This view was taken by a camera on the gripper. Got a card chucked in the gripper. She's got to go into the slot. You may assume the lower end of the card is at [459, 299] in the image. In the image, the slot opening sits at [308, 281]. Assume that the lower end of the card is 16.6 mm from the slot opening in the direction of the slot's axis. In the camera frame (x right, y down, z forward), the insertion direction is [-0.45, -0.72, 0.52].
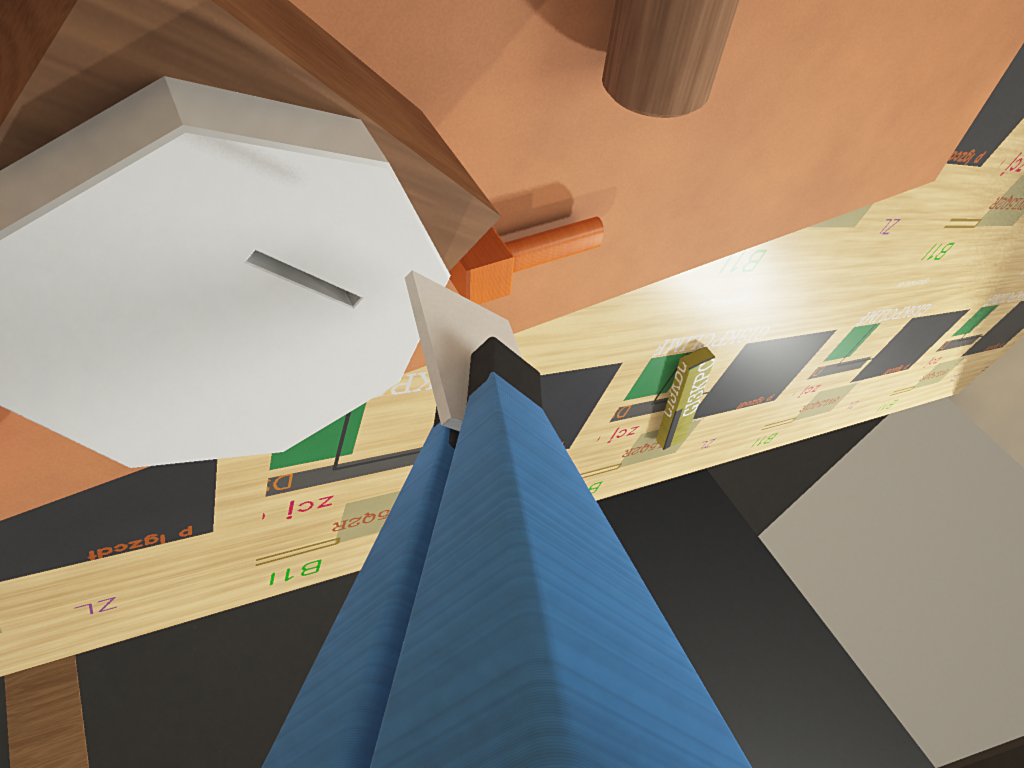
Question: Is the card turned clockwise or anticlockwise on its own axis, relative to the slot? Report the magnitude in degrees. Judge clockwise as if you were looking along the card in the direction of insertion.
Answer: 5 degrees anticlockwise
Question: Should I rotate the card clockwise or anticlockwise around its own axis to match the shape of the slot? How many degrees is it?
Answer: 5 degrees clockwise
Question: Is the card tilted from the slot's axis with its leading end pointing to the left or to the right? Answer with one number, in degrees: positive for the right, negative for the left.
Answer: 11
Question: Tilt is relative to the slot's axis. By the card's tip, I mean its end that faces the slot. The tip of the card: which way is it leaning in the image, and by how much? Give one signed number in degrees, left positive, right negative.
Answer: -11°
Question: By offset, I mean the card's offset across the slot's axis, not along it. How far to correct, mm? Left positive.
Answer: 22.7 mm
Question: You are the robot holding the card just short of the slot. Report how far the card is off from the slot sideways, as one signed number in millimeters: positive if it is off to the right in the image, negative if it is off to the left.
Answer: +22.7 mm
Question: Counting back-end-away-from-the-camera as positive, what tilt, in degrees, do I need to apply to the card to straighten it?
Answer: 5 degrees
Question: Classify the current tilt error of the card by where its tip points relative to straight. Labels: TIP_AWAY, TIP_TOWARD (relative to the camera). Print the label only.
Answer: TIP_AWAY
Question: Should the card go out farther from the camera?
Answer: No
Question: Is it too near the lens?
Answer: No
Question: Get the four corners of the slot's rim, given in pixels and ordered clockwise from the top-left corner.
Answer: [255, 250], [361, 298], [353, 307], [246, 262]
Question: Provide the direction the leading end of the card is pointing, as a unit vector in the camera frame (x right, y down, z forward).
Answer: [-0.26, -0.76, 0.60]
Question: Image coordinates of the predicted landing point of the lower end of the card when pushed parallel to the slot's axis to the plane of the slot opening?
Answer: [424, 243]
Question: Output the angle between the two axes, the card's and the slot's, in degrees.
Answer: 12
